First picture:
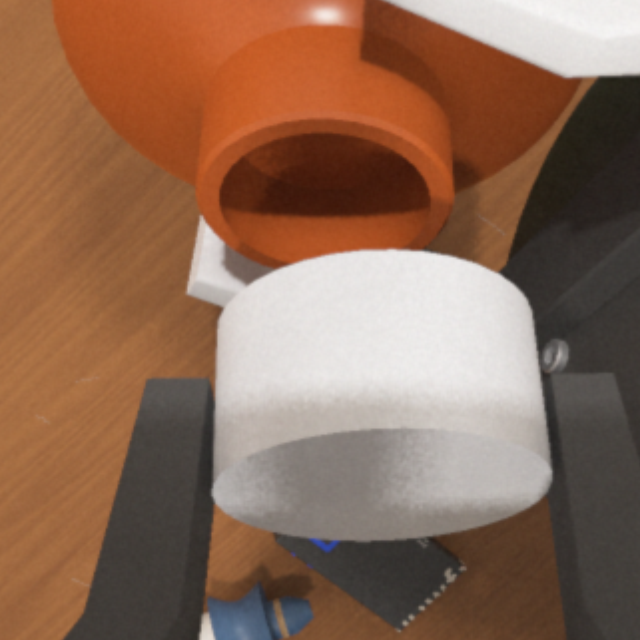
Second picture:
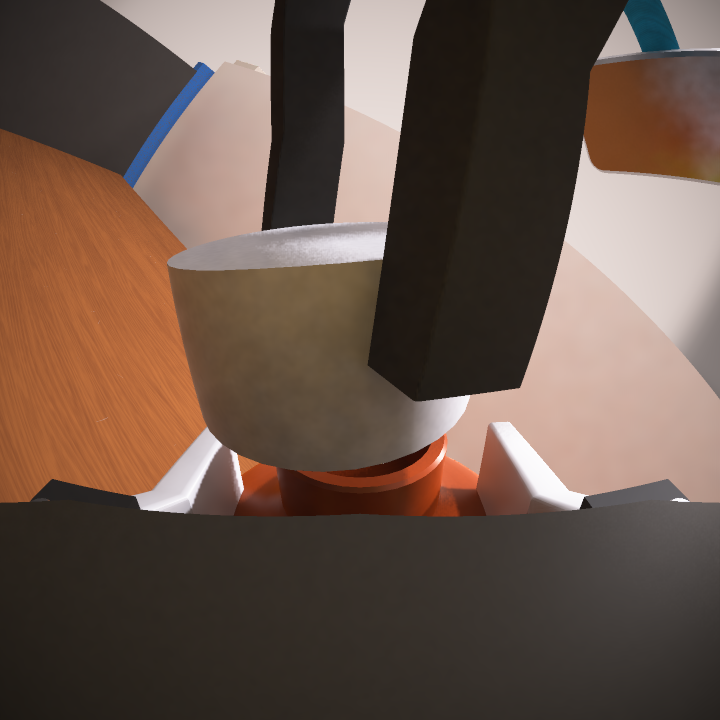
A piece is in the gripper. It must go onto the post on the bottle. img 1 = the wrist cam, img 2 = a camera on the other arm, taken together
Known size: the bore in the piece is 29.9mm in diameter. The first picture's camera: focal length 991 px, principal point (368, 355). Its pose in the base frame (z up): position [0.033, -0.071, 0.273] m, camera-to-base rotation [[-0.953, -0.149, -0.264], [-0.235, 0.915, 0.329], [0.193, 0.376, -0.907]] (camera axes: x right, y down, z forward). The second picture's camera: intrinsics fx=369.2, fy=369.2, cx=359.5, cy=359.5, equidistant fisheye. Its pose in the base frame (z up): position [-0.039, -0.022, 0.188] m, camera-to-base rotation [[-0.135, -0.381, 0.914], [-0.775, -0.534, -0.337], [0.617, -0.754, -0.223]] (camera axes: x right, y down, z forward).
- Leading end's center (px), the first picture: (375, 333)
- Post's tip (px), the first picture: (325, 206)
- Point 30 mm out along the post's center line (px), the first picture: (319, 453)
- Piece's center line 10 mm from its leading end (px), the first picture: (379, 416)
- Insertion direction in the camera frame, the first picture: [0.00, -0.86, 0.50]
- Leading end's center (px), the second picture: (334, 381)
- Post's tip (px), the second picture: (359, 430)
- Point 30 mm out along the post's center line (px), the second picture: (359, 239)
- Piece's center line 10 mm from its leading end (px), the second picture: (328, 306)
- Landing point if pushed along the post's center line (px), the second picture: (337, 459)
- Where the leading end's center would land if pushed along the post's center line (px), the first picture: (374, 240)
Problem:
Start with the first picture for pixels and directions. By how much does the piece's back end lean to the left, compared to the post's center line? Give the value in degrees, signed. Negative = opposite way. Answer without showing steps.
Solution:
-2.1
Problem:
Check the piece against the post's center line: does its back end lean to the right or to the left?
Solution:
Right
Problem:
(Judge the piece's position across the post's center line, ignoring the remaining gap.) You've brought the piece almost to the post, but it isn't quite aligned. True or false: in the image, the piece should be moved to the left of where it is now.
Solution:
True
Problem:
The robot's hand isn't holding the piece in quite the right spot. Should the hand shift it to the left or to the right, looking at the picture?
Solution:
It should shift it to the left.
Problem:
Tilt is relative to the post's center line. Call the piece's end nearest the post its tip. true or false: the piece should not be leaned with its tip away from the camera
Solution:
false
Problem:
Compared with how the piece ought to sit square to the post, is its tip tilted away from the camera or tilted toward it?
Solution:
Toward it
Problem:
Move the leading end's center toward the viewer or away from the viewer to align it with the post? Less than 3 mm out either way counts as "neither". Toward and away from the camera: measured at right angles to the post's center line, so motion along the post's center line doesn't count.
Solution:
Toward
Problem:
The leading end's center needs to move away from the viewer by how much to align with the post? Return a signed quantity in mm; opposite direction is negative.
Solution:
-6
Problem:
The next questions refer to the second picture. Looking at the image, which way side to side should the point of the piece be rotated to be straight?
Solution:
Left
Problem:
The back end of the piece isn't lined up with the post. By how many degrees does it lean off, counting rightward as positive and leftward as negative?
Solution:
-2.5°
